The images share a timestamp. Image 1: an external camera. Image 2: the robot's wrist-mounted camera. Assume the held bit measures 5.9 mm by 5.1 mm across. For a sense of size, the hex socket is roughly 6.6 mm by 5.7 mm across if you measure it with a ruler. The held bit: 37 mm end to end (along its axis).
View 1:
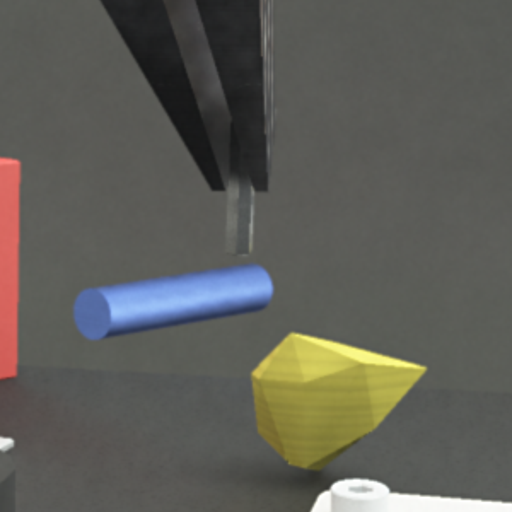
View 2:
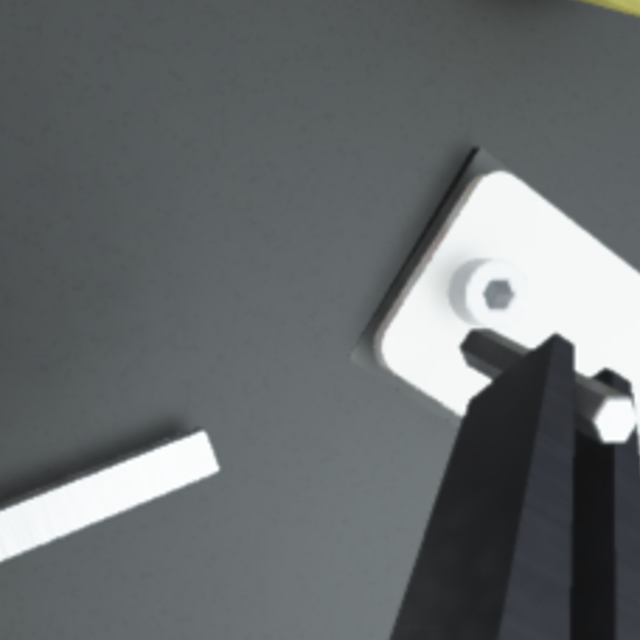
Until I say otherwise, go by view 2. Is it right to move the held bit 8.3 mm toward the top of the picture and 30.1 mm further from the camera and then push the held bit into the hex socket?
No. Tilt the held bit's tail end 8° toward the top of the picture, pivoting on its tip. Then make that move, and push it straight in.
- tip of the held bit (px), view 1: [238, 252]
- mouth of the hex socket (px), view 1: [359, 488]
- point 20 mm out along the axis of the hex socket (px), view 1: [361, 402]
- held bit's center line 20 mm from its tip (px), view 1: [242, 163]
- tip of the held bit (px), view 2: [477, 346]
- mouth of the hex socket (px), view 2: [499, 294]
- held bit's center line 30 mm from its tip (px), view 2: [586, 404]
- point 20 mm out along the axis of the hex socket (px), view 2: [551, 301]
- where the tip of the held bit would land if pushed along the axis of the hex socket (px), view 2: [330, 317]
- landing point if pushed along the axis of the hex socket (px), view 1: [235, 507]

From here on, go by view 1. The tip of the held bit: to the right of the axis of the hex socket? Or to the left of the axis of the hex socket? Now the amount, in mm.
left, 27.0 mm

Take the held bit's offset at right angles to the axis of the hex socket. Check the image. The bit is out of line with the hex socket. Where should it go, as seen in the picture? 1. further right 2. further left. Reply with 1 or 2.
1

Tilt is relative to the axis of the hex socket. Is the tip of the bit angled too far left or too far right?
Too far left

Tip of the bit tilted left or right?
Left
